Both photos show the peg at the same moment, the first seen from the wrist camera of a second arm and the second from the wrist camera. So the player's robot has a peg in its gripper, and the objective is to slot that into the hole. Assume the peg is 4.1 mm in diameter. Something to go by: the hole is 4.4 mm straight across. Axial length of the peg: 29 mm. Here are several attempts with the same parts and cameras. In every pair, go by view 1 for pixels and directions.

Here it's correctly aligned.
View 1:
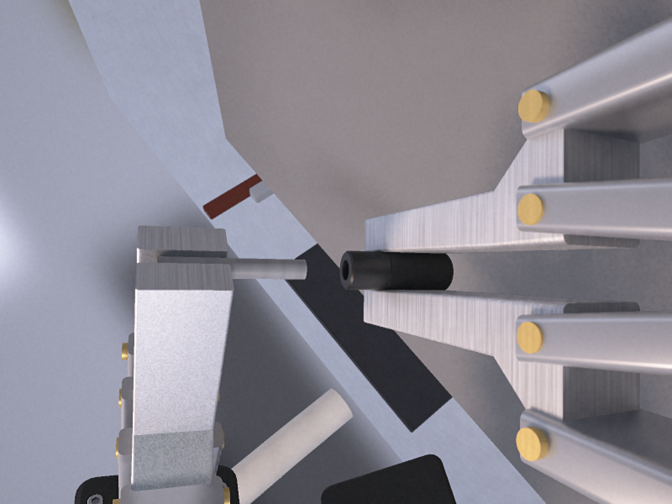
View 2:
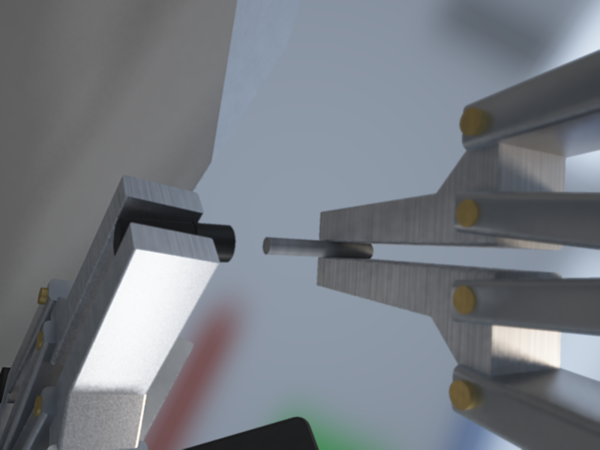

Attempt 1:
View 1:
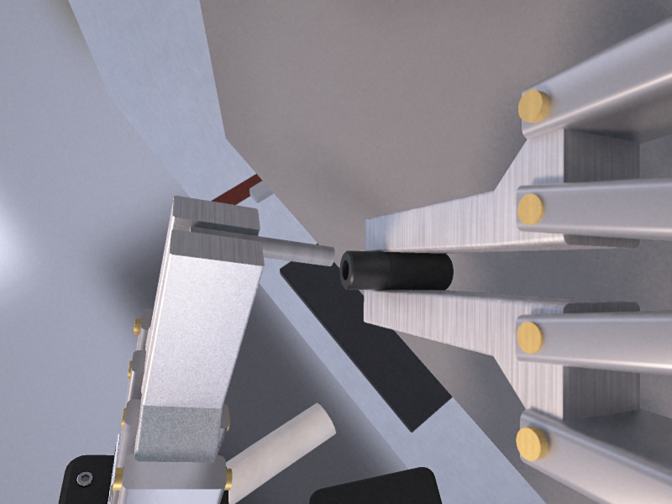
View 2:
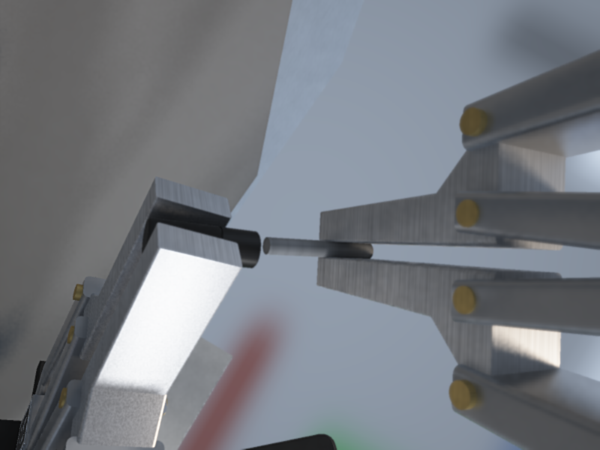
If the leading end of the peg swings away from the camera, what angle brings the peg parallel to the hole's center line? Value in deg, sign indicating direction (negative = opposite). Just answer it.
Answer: -1
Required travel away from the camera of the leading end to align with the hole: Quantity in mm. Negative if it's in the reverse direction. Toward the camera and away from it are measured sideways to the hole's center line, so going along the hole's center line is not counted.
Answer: 0.7
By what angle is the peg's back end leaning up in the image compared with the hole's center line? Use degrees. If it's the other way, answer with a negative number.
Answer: 6
